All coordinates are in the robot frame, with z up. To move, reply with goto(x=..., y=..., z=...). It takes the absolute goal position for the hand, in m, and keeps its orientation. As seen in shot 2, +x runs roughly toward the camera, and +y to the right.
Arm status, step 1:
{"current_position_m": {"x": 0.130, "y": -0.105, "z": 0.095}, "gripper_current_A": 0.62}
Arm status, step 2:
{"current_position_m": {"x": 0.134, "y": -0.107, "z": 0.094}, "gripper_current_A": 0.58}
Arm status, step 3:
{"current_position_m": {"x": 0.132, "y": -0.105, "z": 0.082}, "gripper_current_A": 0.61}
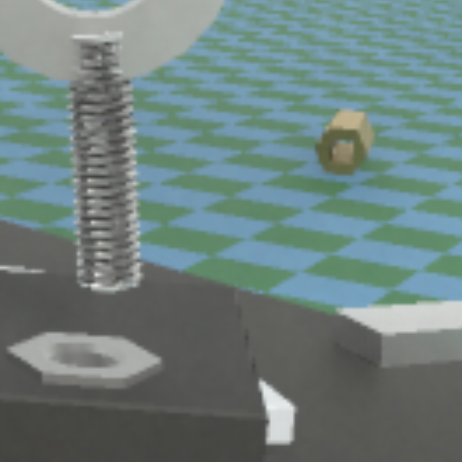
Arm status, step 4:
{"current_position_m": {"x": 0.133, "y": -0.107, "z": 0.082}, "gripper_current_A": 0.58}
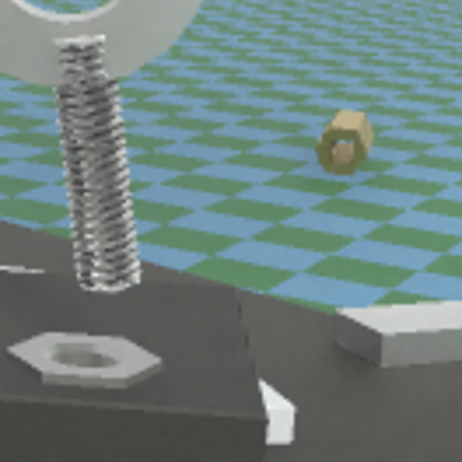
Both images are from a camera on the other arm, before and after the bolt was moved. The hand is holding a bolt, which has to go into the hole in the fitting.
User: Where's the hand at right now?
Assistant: {"x": 0.133, "y": -0.107, "z": 0.082}
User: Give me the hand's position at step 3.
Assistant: {"x": 0.132, "y": -0.105, "z": 0.082}
